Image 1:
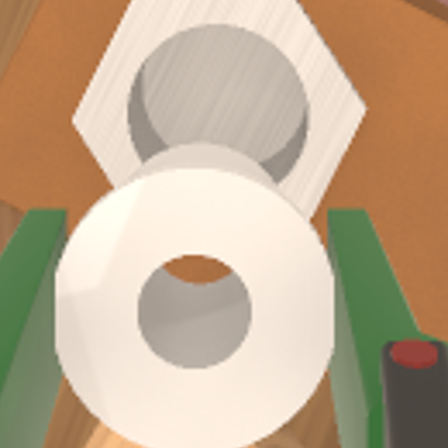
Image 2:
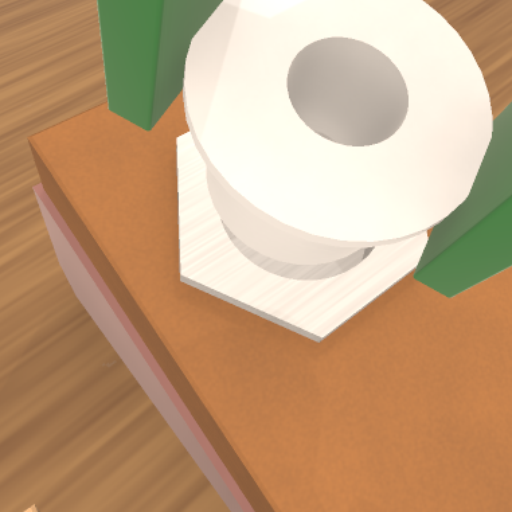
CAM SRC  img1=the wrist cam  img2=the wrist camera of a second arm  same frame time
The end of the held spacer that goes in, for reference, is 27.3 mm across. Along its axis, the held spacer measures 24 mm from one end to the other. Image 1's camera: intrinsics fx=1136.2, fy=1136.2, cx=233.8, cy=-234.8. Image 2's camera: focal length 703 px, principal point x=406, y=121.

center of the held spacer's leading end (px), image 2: x=303, y=172
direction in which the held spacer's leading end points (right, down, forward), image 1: [0.00, 0.00, 1.00]
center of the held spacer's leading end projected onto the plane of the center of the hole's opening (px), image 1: x=214, y=171
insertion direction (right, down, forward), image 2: [-0.29, 0.50, 0.82]
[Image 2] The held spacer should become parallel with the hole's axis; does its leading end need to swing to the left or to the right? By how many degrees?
right, 3.6°
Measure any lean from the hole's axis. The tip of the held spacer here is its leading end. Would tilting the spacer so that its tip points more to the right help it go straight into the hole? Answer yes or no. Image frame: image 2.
yes
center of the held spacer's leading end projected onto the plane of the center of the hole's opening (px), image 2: x=277, y=239
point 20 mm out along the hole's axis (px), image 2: x=326, y=145
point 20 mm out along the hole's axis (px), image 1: x=207, y=154
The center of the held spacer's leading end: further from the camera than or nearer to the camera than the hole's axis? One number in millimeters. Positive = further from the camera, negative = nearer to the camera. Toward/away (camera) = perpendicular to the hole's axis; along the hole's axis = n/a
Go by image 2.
-10
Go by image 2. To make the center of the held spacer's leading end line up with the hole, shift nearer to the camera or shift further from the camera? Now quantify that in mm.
further, 10 mm
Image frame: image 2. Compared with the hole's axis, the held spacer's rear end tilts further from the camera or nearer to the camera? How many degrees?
nearer, 0.7°
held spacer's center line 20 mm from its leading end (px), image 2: x=340, y=105
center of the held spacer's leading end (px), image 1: x=200, y=234
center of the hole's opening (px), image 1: x=217, y=115
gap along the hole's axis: 27 mm
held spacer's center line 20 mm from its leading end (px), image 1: x=195, y=297
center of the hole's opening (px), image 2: x=305, y=196
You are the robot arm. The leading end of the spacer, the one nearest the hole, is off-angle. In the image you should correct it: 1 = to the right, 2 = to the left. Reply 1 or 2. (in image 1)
1
